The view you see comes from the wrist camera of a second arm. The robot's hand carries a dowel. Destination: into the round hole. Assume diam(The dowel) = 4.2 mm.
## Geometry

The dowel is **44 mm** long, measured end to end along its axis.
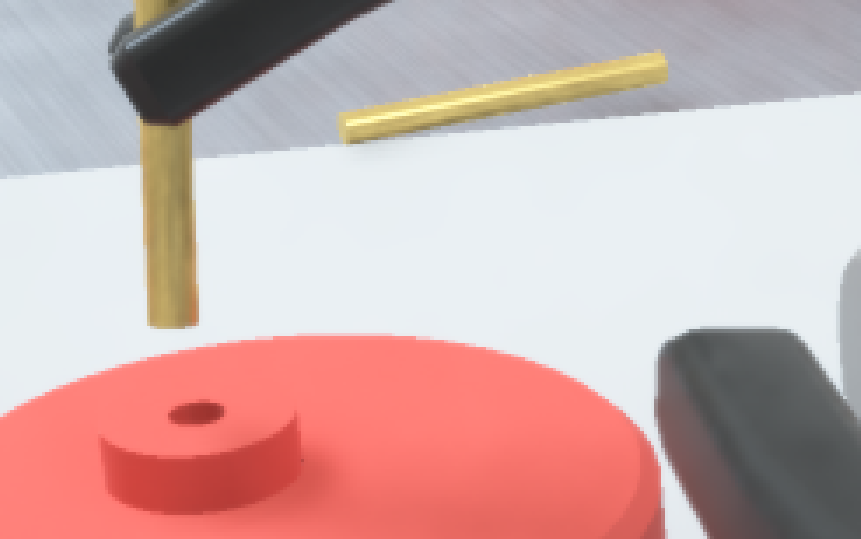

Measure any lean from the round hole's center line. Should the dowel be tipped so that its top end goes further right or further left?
left
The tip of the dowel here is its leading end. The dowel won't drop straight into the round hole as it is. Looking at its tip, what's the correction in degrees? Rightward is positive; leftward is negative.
+4°
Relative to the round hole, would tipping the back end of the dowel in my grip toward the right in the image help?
No
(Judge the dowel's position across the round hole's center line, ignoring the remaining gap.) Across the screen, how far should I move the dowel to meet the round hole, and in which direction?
1.0 mm to the right
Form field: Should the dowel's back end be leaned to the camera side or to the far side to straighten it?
The back end should be leaned 9° to the camera side.
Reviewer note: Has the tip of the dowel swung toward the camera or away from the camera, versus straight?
The tip has swung 9° toward the camera.
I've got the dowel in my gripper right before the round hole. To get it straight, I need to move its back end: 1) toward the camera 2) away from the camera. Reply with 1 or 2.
1
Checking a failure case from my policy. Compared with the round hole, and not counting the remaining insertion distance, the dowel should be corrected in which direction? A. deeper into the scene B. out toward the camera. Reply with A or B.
A
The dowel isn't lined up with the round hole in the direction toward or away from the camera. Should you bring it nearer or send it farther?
Farther
